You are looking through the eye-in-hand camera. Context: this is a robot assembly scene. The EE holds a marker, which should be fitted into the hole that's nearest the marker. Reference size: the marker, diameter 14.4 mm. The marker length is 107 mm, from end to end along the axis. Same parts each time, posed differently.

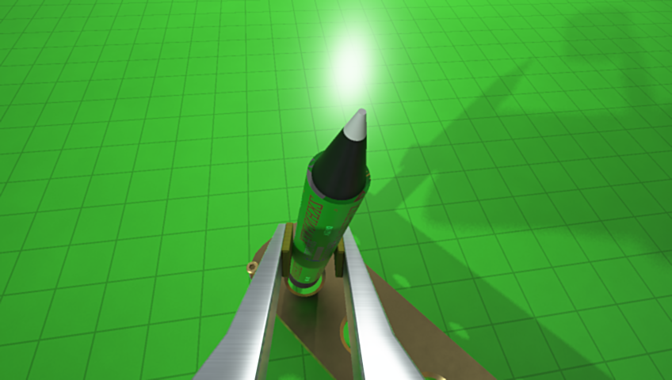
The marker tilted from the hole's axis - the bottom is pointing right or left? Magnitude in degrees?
Left, 6°
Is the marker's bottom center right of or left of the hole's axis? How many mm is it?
Left, 0.4 mm
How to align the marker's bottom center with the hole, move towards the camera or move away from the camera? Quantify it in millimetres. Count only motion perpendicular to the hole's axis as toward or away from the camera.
Towards, 0.4 mm

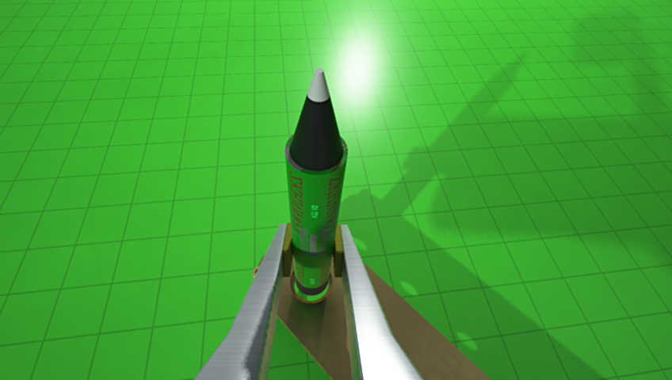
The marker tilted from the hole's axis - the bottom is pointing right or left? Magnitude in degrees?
0°
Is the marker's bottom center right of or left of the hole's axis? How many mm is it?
Right, 0.3 mm

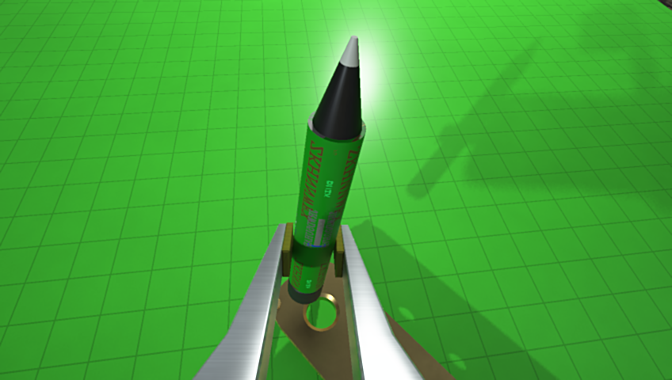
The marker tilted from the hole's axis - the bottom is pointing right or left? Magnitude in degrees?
Left, 6°
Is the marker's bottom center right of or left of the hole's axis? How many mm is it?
Left, 8.2 mm
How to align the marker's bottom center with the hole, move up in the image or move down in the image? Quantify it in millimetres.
Up, 0.2 mm
